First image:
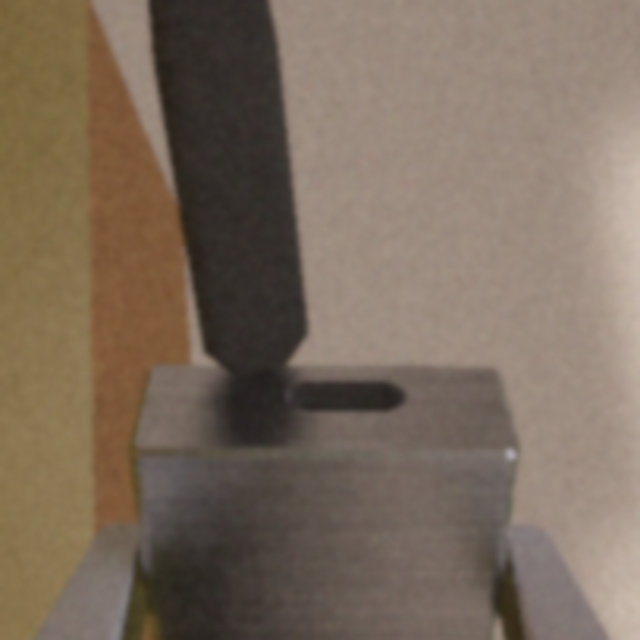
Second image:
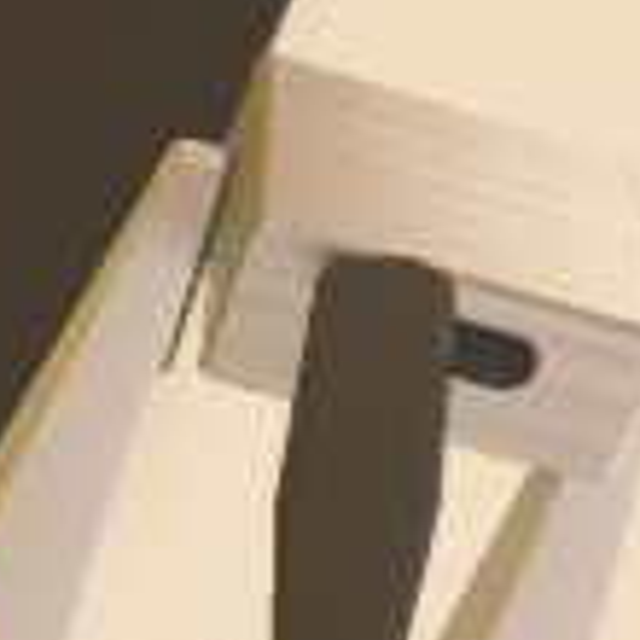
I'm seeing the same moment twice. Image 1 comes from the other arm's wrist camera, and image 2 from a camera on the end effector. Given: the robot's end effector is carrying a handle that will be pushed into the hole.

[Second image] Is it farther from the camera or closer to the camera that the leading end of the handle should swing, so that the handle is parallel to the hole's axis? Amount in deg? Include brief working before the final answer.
Leading end at [387, 271]
50 mm back along its center line: [350, 552]
If it were straight, that would be at [400, 565]
The difference has a component of 15.0 px closer to the camera
At about 9.0 px/mm, that's 15.0 / 9.0 = 1.7 mm
Its rear end leans asin(1.7 / 50) = 2° that way, so its leading end points farther from the camera
=> closer, 2 deg

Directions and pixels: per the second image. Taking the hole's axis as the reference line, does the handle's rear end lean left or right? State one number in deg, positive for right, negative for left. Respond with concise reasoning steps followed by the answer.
Leading end at [387, 271]
50 mm back along its center line: [350, 552]
If it were straight, that would be at [400, 565]
The difference has a component of 48.2 px left
At about 11.49 px/mm, that's 48.2 / 11.49 = 4.2 mm
Its rear end leans asin(4.2 / 50) = 5° that way, so its leading end points right
=> -5

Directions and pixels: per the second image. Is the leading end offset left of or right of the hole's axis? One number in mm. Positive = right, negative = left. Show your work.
Leading end at [387, 271], hole at [468, 352]
Gap along the axis ≈ 0.5 mm
Pushed straight in, it lands at [387, 269]
Its miss has a component of 74.6 px left
Scale that way ≈ 9.27 px/mm
Offset = 74.6 / 9.27 = 8.0 mm
=> -8.0

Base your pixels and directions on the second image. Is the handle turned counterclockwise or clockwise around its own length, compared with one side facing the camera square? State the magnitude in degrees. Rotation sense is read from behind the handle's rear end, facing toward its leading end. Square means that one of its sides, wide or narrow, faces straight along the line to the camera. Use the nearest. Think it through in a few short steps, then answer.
Across its leading end, its midline runs from [346, 269] to [429, 274]
Square to the camera, that would run from [346, 266] to [429, 277]
So it's rolled about 5° counterclockwise
=> counterclockwise, 5 deg

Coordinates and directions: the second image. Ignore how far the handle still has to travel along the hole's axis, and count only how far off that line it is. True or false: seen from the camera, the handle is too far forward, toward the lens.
True

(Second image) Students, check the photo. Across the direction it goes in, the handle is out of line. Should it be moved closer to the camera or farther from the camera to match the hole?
Farther

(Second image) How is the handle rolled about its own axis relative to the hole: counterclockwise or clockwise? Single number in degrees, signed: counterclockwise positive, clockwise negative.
17
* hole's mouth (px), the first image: [345, 396]
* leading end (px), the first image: [259, 364]
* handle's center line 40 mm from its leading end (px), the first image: [219, 76]
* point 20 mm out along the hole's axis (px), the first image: [348, 260]
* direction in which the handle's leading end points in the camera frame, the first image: [0.09, 0.80, 0.59]
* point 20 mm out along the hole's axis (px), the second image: [478, 458]
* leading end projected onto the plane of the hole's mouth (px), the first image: [259, 367]

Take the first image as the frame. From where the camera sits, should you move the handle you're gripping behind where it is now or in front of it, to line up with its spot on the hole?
In front

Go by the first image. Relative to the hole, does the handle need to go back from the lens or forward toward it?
Forward toward the lens, 7.4 mm.
